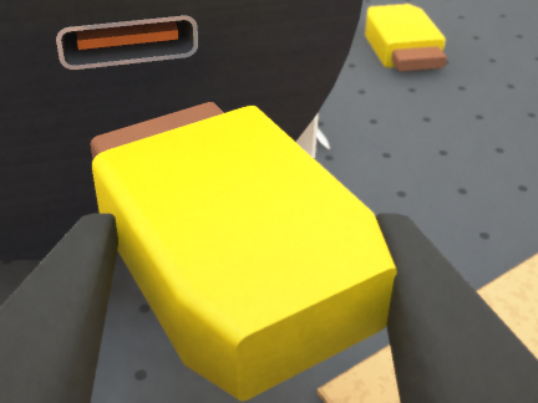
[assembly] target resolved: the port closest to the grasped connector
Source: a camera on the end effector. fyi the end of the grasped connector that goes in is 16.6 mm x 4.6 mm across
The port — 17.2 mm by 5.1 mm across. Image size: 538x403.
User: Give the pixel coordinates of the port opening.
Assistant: [129, 42]
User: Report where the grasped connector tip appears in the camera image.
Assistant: [155, 132]
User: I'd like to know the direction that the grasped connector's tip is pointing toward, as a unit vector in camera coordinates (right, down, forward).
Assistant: [-0.49, -0.46, 0.74]
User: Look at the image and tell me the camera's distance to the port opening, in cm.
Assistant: 9.3 cm
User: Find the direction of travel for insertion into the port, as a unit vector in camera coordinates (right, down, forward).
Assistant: [-0.22, -0.55, 0.81]
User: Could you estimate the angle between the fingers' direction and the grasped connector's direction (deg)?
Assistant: 30°
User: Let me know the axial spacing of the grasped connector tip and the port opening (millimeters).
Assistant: 12.4 mm
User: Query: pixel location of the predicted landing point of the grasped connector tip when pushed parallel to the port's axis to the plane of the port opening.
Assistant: [145, 80]
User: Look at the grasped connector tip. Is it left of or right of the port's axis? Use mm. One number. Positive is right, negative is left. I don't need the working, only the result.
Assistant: 1.2
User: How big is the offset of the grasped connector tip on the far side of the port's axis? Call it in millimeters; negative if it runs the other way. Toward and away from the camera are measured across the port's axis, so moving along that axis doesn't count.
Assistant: 6.3
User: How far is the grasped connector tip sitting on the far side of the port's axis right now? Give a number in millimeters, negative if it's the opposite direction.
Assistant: 6.3
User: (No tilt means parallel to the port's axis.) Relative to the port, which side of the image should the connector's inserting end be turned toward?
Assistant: Right
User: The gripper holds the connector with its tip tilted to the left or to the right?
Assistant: The tip is tilted to the left.
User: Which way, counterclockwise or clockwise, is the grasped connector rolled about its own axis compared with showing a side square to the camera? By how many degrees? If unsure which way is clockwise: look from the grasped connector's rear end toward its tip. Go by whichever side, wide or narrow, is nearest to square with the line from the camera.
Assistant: clockwise, 27°
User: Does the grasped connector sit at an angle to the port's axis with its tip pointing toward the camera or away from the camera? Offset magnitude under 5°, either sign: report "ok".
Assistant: ok
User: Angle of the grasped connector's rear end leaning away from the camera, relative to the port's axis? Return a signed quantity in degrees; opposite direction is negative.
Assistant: -1
